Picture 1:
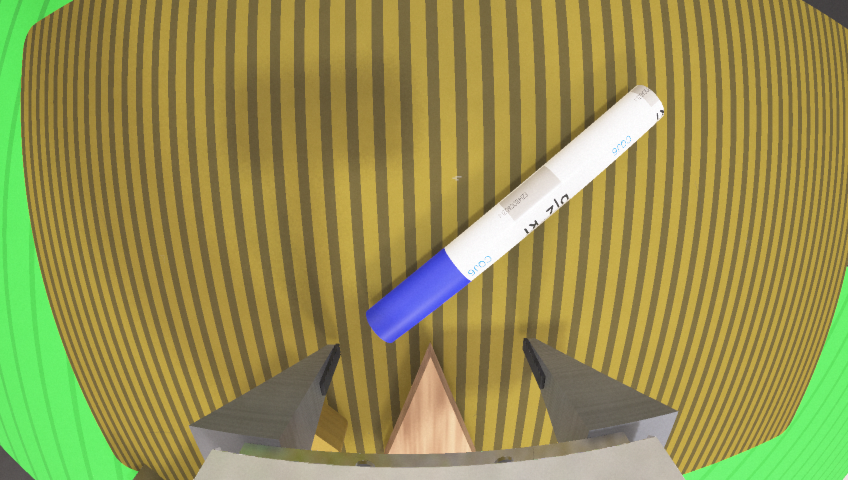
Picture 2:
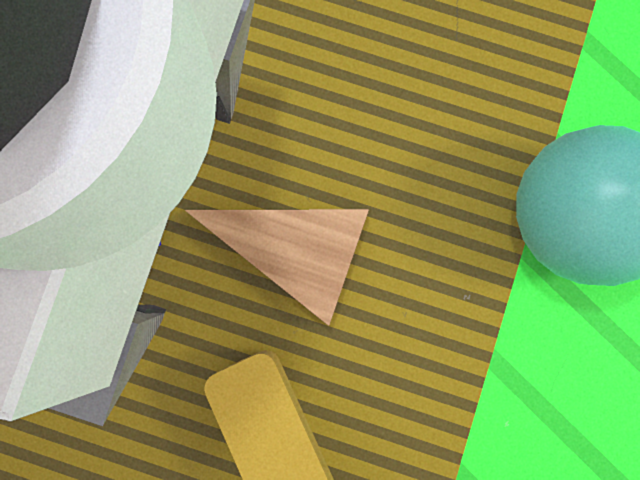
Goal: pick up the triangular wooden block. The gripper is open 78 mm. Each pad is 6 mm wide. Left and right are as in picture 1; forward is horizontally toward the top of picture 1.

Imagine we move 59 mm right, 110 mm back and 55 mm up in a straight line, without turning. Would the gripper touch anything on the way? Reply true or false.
false
